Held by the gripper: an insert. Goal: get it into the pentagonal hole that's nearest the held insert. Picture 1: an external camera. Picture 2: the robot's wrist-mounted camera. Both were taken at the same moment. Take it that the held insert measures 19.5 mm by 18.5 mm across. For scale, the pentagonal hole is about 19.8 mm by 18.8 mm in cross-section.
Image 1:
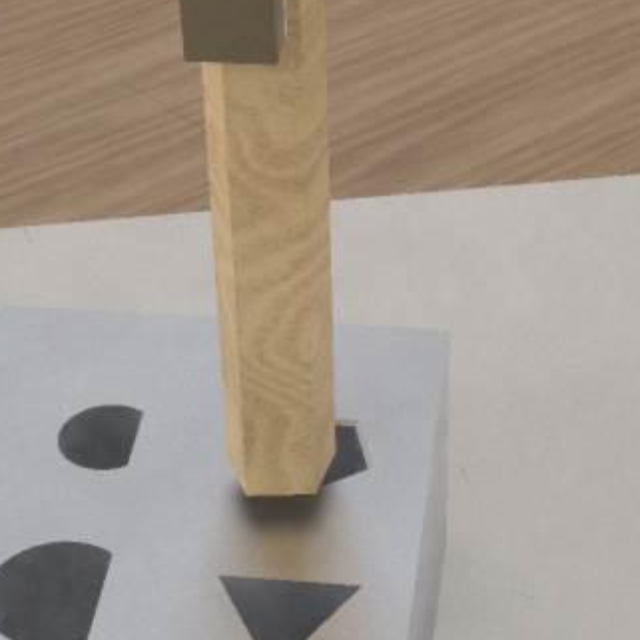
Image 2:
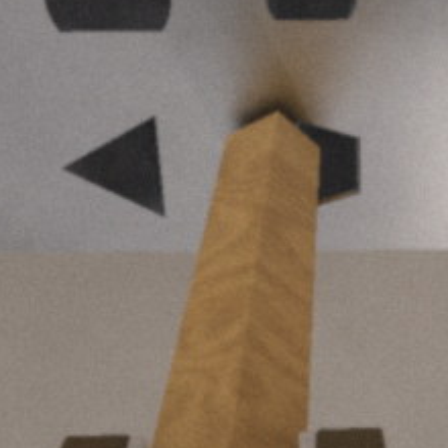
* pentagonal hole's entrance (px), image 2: (317, 166)
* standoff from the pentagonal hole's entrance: 4.1 mm
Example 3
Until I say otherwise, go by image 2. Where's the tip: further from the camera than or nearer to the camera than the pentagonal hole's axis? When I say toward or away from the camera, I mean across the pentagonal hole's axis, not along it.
nearer
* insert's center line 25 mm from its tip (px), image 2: (263, 216)
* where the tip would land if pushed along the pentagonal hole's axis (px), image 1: (282, 482)
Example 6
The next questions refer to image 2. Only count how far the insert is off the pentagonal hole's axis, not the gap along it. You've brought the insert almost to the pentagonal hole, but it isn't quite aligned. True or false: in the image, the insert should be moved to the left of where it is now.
False
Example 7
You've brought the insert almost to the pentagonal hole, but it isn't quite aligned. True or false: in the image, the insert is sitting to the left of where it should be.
True
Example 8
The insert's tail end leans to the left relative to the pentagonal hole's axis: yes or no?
no
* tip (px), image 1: (281, 464)
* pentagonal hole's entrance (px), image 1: (315, 450)
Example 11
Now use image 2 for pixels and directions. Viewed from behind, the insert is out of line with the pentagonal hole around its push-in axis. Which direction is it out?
Clockwise
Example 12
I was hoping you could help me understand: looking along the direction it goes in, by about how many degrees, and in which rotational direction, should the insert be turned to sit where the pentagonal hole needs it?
28° counterclockwise
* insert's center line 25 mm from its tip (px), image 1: (276, 350)
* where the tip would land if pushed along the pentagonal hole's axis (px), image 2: (273, 146)
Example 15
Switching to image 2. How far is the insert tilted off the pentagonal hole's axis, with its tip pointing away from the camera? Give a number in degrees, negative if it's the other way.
0
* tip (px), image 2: (271, 155)
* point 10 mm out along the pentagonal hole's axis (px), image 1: (314, 407)
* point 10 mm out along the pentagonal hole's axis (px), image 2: (314, 189)
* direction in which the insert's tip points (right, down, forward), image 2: [-0.02, -0.37, 0.93]
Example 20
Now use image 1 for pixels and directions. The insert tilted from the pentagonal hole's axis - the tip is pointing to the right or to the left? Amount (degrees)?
0 degrees
